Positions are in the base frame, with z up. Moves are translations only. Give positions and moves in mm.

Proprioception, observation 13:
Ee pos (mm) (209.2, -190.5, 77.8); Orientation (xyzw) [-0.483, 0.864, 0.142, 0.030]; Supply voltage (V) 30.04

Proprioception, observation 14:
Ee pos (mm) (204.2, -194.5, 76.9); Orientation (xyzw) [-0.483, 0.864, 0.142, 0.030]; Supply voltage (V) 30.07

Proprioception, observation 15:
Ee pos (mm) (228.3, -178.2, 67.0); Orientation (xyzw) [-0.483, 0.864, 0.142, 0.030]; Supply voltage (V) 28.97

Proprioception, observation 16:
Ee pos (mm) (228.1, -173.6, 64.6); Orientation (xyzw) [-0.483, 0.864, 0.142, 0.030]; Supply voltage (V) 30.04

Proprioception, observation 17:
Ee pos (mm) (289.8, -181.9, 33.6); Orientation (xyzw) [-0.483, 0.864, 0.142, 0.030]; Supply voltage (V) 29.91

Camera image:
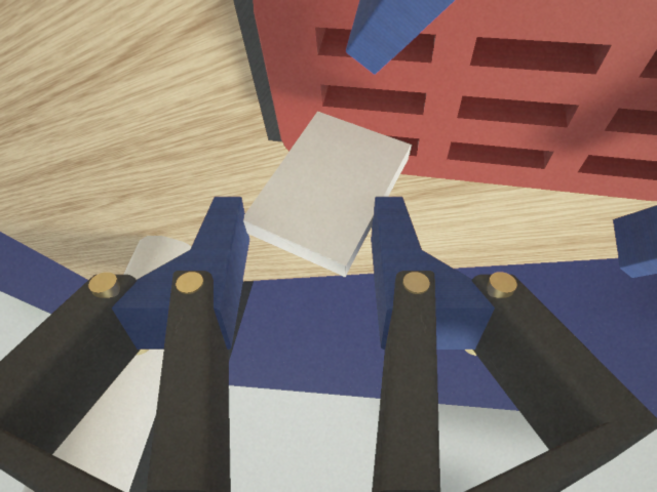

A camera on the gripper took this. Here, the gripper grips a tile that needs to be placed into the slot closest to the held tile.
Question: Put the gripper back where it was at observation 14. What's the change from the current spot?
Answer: (-85.6, -12.6, 43.3)
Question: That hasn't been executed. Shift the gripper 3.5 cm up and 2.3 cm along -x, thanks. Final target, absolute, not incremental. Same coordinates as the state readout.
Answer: (266.8, -181.9, 68.6)
